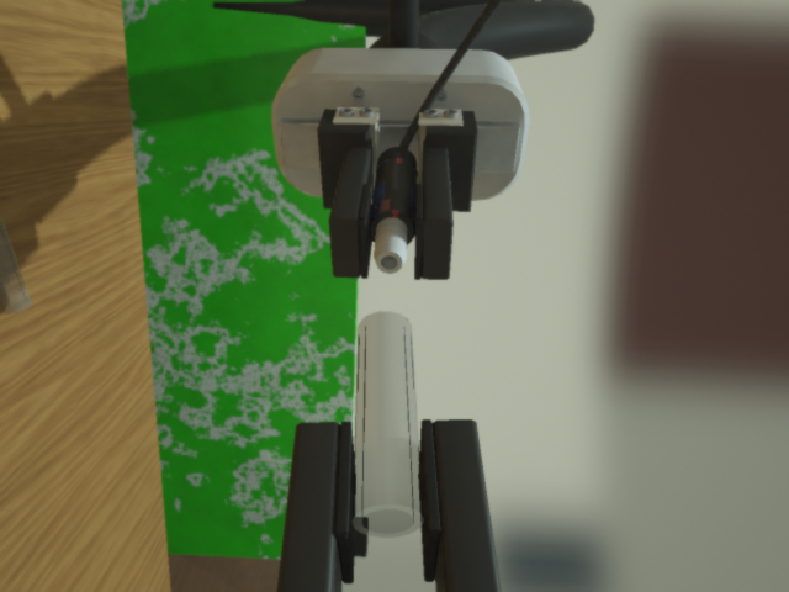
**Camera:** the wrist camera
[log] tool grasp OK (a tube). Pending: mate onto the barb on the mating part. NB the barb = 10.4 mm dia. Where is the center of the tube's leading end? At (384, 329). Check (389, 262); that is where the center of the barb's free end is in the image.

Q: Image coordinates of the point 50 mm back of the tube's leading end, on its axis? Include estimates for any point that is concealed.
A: (387, 504)

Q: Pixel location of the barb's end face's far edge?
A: (388, 273)

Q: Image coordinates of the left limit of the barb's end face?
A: (376, 261)

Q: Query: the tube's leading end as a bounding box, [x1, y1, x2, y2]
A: [358, 310, 411, 347]

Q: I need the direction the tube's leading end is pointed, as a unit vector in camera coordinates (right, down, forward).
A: [-0.02, -0.69, 0.73]

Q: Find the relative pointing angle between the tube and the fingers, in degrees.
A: 0°

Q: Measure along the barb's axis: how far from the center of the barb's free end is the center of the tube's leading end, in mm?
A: 27.7 mm

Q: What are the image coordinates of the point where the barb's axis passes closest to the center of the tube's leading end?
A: (384, 321)

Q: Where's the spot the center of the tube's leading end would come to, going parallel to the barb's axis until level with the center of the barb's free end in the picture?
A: (389, 270)

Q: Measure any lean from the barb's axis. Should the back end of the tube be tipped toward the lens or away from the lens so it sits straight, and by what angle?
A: Toward the lens, 6°

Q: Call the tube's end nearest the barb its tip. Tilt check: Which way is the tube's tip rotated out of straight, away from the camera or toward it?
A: The tip is rotated 6° toward the camera.

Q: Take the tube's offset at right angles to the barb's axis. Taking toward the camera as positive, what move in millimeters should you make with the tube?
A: 2.9 mm

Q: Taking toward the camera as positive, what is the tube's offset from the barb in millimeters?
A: -2.9 mm

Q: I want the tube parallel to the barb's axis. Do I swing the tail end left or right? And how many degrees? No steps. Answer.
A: Left, 4°
